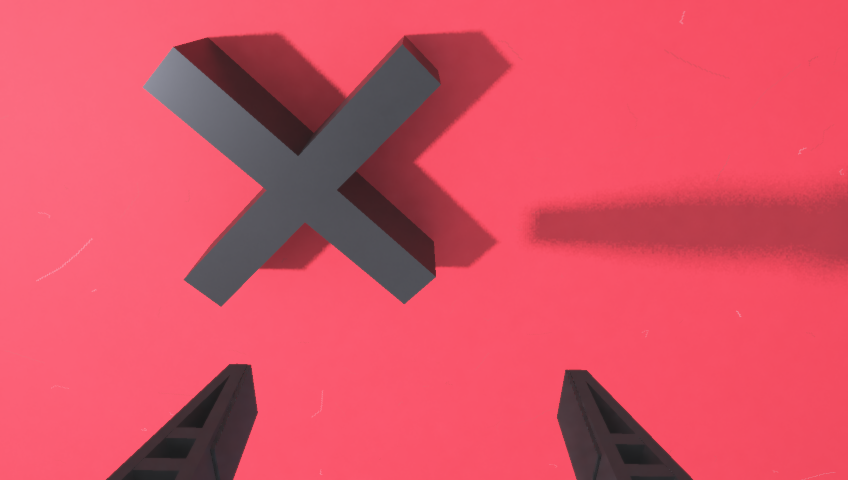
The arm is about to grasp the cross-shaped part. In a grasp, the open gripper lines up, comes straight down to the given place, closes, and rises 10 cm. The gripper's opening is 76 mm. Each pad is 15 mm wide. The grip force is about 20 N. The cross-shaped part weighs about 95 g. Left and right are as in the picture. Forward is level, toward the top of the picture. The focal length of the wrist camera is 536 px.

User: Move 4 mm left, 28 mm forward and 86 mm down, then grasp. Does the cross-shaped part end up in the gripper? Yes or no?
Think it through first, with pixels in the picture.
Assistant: Open fingertips: (297, 169) and (503, 174)
Their height above the table: 12 mm
Way in: a finger hits the cross-shaped part at (286, 206).
Answer: No
